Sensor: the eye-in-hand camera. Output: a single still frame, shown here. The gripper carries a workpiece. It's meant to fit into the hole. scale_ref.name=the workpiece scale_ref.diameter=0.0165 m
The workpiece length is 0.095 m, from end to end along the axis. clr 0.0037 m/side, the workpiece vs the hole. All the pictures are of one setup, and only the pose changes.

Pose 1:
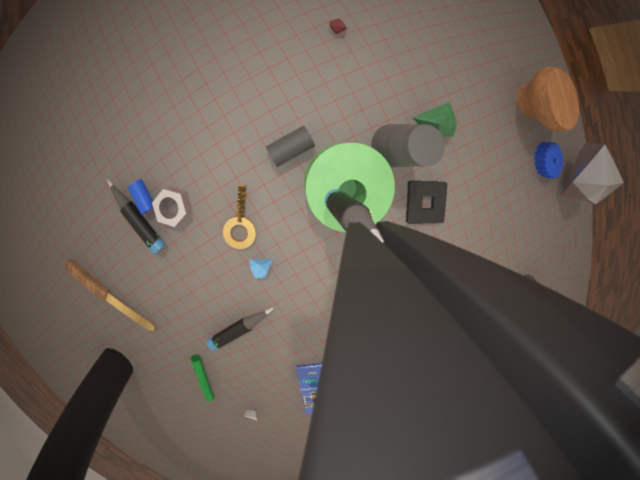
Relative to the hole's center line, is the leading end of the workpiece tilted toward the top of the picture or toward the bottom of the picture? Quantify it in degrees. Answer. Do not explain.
1° down
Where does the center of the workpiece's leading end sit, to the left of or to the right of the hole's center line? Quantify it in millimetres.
16.5 mm left
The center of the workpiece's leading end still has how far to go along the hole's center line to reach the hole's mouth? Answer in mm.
Unclear at this size: about 9 to 31 mm. A closer look would settle it.

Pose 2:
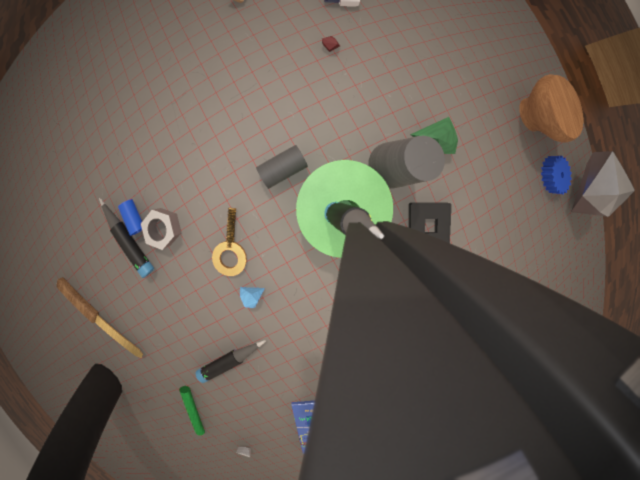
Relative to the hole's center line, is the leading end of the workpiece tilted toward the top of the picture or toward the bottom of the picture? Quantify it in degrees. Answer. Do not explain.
0°
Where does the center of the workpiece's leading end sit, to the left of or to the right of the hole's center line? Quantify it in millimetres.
8.5 mm left
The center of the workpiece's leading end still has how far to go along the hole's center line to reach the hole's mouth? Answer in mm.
Unclear from nearly end-on: about 0 to 12 mm. A look from the side would settle it.

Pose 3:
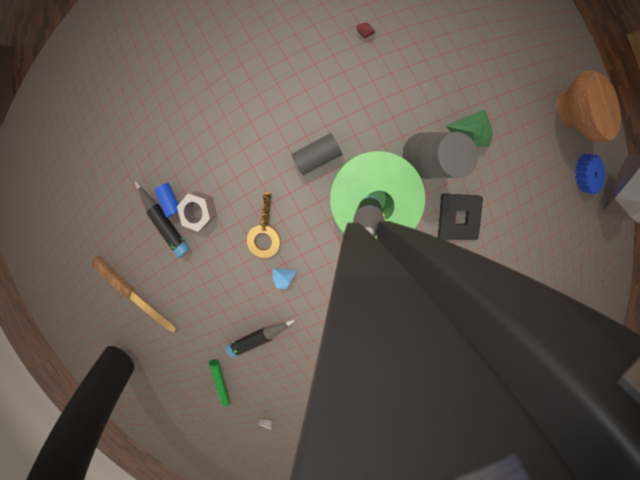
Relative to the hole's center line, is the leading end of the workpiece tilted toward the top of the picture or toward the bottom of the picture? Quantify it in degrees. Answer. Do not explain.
3° down
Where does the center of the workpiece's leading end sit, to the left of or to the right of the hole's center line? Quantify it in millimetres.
7.6 mm left
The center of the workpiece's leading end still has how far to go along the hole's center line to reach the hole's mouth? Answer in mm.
Unclear from nearly end-on: about 0 to 16 mm. A look from the side would settle it.

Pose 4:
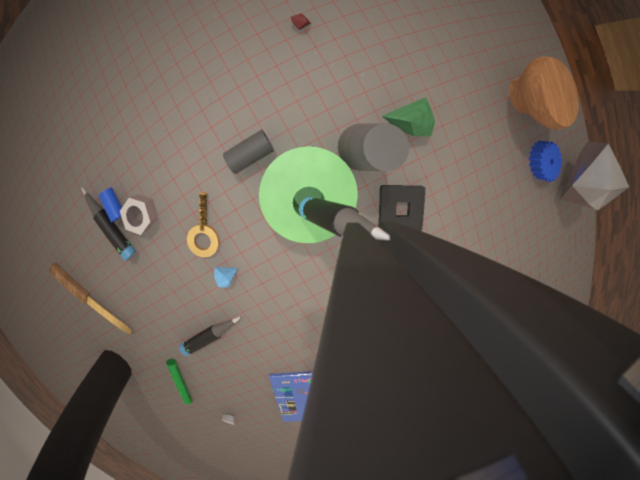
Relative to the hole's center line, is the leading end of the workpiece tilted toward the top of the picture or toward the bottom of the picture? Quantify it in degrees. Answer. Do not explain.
5° down
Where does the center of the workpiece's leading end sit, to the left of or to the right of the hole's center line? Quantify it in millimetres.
0.3 mm right
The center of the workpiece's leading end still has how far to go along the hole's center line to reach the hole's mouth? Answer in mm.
Unclear from nearly end-on: about 0 to 20 mm. A look from the side would settle it.

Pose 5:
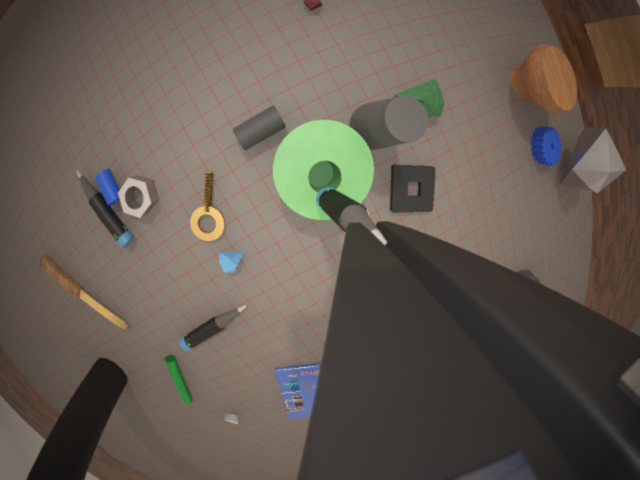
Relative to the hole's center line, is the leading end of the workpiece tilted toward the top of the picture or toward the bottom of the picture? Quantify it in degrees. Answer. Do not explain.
0°
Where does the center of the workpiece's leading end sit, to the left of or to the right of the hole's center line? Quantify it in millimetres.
1.0 mm right
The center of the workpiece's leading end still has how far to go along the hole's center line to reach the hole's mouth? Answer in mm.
Unclear from nearly end-on: about 0 to 13 mm. A look from the side would settle it.

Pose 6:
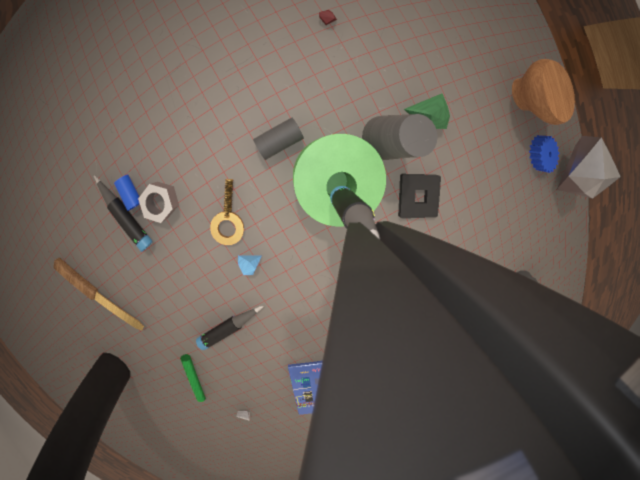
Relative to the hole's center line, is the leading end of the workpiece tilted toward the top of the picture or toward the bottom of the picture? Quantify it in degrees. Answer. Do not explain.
0°
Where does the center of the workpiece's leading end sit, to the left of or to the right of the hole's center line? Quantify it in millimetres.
3.5 mm left
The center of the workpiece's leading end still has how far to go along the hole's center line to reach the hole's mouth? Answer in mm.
Unclear from nearly end-on: about 4 to 26 mm. A look from the side would settle it.

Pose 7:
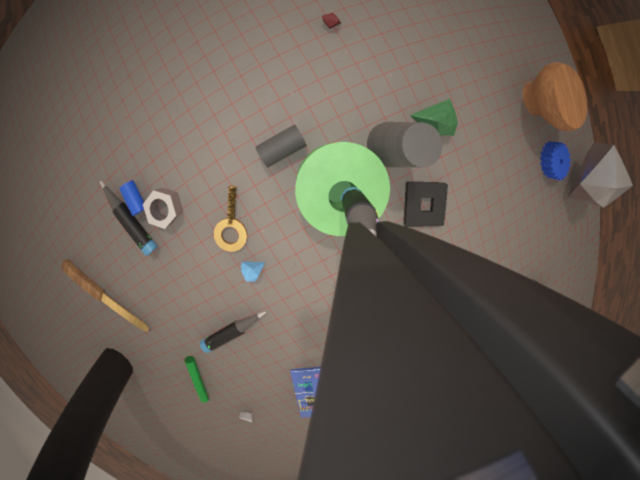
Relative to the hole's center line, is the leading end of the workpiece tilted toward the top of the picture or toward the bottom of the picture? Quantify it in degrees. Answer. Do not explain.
1° down
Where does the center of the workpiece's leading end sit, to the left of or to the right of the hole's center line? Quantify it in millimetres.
4.1 mm right
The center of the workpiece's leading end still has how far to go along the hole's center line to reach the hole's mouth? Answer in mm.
Unclear from nearly end-on: about 0 to 21 mm. A look from the side would settle it.
